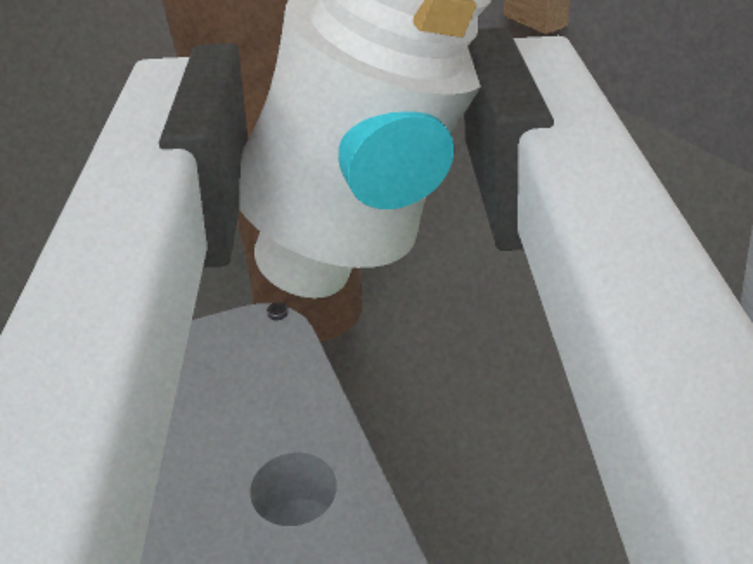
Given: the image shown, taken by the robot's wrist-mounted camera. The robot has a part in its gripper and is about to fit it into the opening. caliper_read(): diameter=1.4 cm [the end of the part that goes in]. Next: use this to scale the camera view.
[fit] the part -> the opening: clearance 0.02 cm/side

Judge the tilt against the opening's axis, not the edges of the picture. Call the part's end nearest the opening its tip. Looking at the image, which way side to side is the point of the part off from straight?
Left
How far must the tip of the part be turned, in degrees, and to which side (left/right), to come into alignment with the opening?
21.3 degrees, right
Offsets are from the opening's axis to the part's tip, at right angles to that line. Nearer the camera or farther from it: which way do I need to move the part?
Farther from it.
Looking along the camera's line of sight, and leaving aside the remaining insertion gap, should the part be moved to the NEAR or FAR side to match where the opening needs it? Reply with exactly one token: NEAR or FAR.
FAR
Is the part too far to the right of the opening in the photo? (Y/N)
Y
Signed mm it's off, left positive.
-4 mm
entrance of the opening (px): (293, 487)
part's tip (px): (300, 265)
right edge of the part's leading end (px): (343, 273)
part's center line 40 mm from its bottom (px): (393, 20)
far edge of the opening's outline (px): (290, 453)
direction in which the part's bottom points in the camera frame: [-0.32, 0.87, 0.39]
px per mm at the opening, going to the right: 6.0
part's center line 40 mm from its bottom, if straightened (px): (277, 7)
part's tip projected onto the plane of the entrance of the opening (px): (321, 499)
